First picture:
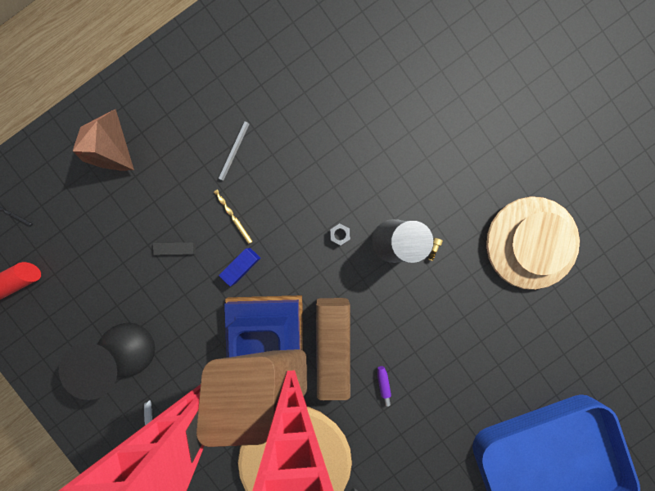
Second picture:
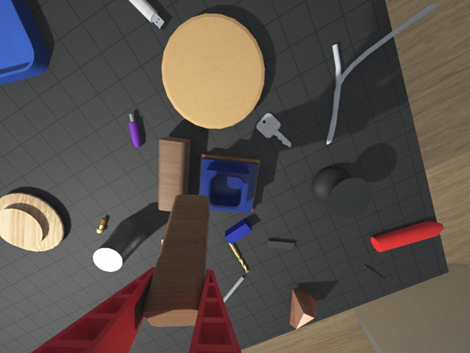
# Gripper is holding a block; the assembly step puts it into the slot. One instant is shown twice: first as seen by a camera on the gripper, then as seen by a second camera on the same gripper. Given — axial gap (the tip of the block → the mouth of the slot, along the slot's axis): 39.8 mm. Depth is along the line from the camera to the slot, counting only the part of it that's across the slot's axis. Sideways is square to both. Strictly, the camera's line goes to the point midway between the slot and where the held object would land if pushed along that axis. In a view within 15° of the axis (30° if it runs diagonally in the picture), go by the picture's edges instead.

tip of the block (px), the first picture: (285, 373)
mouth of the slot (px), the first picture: (257, 353)
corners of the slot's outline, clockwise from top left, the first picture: (234, 333), (277, 332), (278, 374), (236, 375)
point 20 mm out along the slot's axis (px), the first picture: (250, 364)
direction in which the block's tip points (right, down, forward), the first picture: [0.08, 0.34, 0.94]
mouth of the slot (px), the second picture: (226, 192)
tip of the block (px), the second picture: (193, 206)
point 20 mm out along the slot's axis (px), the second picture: (225, 199)
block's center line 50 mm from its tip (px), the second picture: (184, 255)
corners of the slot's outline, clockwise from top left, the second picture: (211, 175), (244, 178), (240, 208), (209, 205)
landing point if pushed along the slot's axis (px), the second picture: (199, 191)
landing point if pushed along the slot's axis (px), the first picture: (291, 350)
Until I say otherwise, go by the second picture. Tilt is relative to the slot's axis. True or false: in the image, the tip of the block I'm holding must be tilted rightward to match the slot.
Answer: True
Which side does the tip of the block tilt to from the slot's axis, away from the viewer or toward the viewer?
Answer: toward
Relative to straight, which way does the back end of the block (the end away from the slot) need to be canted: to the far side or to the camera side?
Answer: Camera side
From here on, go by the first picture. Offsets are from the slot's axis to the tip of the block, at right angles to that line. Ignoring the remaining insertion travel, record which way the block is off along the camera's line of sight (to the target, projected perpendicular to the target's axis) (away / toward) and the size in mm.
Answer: Toward, 15.0 mm
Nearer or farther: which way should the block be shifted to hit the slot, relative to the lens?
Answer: Farther
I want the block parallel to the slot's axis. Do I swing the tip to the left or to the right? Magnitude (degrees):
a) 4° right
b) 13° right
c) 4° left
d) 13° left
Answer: d
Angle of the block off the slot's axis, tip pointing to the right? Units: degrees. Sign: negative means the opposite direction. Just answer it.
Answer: +13
